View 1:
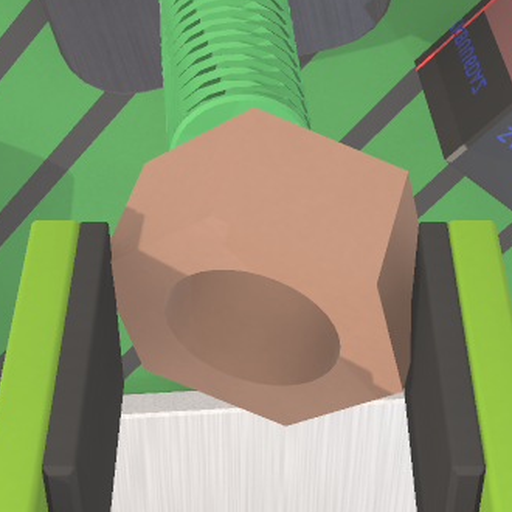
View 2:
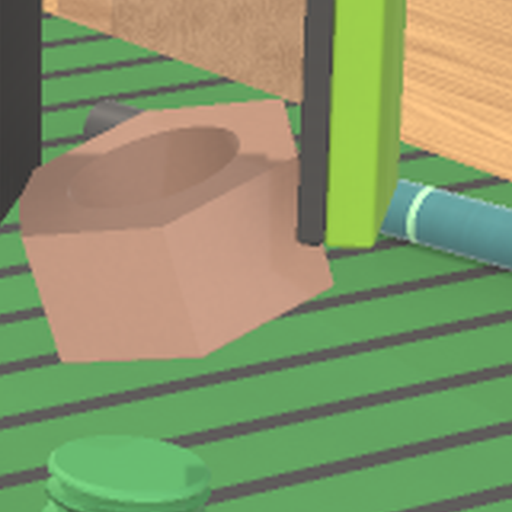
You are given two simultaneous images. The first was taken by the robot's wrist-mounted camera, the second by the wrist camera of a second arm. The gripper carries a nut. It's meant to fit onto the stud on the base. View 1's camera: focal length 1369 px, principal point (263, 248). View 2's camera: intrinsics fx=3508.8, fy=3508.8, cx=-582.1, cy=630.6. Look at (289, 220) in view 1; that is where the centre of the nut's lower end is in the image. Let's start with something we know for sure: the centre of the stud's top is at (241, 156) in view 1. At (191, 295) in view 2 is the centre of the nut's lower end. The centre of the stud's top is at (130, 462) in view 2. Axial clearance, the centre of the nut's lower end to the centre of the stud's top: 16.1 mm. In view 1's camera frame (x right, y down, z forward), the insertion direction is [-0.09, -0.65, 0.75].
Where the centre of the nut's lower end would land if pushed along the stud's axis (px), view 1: (274, 122)
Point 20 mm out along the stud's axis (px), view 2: (152, 264)

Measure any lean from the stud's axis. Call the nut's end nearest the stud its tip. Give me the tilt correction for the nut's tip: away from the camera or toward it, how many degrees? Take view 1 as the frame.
Away from the camera, 6.9°

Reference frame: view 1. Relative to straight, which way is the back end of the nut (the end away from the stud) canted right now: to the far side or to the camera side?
Far side
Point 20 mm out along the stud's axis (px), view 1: (257, 282)
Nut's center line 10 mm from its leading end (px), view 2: (163, 201)
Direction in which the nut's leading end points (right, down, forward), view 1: [0.26, -0.74, 0.62]
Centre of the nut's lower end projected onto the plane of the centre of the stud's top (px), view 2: (173, 452)

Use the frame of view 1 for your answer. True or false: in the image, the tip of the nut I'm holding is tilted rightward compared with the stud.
True

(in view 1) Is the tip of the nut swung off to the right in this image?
Yes.
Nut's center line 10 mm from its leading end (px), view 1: (262, 299)

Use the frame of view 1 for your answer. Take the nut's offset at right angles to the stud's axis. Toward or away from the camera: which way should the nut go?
Away from the camera

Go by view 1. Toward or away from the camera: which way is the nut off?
Toward the camera
